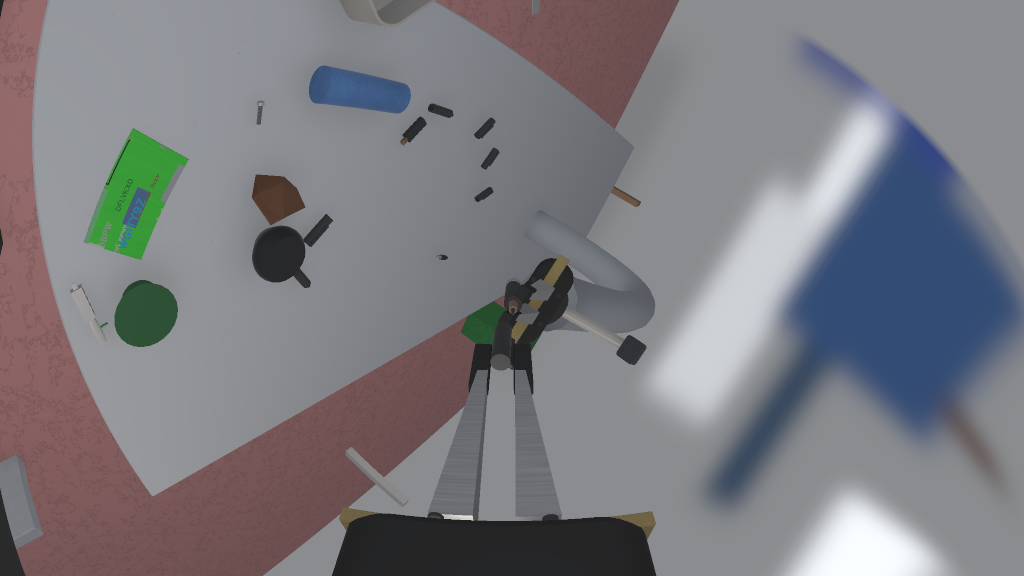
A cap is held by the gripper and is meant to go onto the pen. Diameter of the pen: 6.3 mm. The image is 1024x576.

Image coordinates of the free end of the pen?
(512, 314)
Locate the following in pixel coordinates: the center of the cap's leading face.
(503, 329)
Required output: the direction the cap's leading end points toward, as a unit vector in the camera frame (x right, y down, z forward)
[0.02, -0.39, 0.92]
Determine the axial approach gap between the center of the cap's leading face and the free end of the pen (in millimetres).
15.3 mm
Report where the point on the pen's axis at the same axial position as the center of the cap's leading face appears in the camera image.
(512, 321)
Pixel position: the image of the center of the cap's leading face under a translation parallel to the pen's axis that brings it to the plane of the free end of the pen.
(504, 321)
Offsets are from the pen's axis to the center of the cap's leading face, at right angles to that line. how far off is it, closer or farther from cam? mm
farther, 5.3 mm
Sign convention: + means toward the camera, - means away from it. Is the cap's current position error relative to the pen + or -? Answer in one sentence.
The error is -.
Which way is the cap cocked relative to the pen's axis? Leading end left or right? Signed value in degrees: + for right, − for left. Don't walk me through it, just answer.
0
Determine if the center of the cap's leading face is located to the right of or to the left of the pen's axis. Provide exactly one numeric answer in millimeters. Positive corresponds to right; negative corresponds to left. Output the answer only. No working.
-5.5
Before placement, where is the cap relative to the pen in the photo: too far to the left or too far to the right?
It's too far to the left.
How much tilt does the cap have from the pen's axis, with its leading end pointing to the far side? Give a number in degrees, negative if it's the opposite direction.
-9
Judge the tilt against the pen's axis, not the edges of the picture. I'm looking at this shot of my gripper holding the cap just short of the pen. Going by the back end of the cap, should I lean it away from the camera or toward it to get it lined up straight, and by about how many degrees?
Toward the camera, 9°
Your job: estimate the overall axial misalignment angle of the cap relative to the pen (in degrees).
9 degrees
